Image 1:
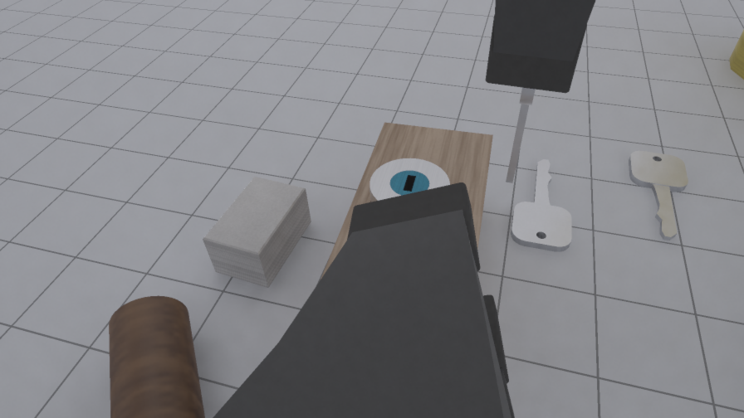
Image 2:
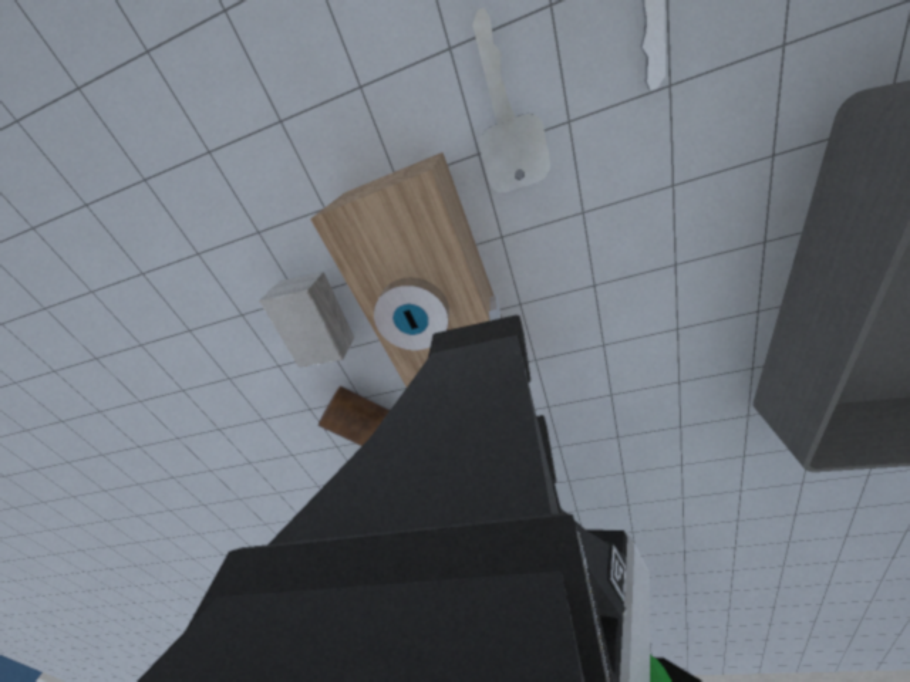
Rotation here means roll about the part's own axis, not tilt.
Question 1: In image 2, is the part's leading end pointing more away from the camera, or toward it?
away
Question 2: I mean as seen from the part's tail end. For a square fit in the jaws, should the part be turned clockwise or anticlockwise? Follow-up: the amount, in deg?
0°
